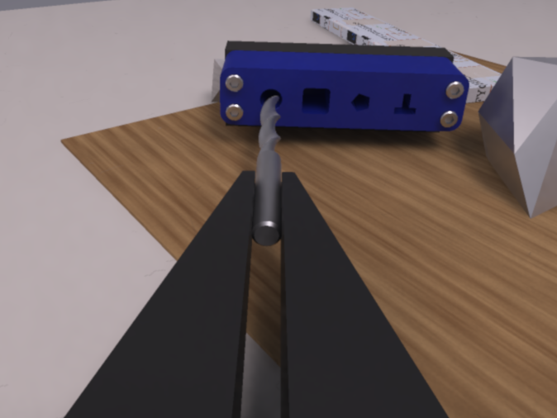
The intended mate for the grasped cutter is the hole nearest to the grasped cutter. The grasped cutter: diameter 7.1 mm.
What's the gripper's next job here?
It's lined up and straight, so guide it straight in.
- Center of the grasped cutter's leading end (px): (270, 102)
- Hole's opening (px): (270, 99)
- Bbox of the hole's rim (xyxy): [260, 89, 281, 109]
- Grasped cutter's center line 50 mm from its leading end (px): (268, 165)
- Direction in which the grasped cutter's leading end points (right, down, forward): [0.02, -0.47, 0.88]
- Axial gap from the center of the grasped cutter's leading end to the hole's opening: 2.5 mm
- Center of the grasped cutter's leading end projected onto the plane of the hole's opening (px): (271, 99)
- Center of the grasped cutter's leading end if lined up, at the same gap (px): (270, 102)
